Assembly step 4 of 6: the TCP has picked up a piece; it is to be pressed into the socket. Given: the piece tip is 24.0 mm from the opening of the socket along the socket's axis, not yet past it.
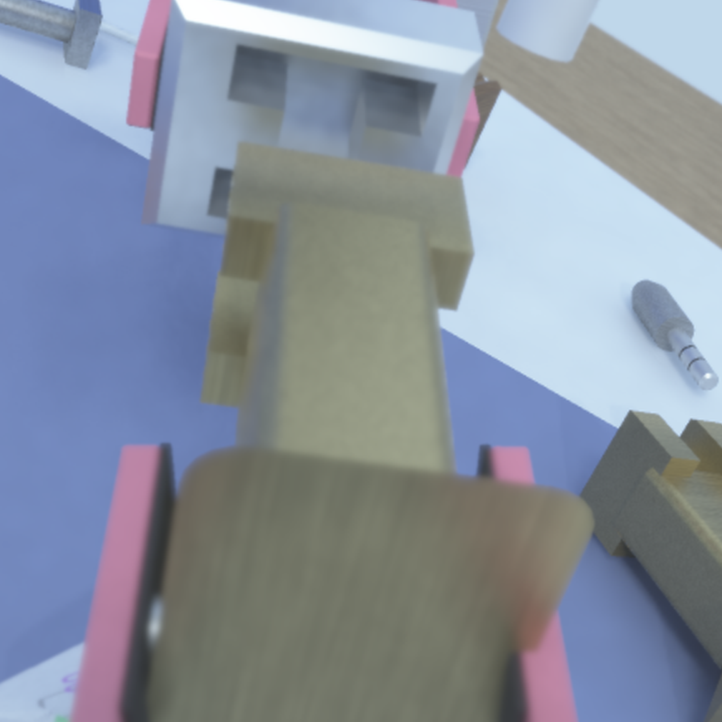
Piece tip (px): (330, 246)
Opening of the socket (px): (317, 151)
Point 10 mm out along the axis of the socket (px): (317, 187)
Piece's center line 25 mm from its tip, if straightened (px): (330, 368)
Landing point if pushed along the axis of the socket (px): (330, 154)

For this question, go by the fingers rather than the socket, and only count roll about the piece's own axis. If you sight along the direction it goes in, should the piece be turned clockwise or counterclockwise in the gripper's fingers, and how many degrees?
Counterclockwise, 10.1 degrees

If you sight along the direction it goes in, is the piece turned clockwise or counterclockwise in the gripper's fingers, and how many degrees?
Clockwise, 10.1 degrees

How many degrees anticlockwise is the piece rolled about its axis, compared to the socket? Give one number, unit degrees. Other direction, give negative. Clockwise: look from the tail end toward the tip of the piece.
1.4

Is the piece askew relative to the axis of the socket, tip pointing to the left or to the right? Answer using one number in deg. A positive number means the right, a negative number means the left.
0.0

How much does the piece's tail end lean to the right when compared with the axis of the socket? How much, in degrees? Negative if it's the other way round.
0.0
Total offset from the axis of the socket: 0.2 cm
